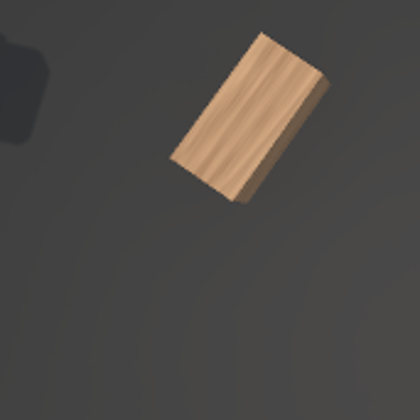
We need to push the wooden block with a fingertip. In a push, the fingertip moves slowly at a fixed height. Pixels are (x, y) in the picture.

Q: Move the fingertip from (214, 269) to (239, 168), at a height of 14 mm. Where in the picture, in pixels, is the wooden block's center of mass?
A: (254, 119)

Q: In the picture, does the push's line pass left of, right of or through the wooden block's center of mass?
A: Through it

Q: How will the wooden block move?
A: It slides along with almost no turn.
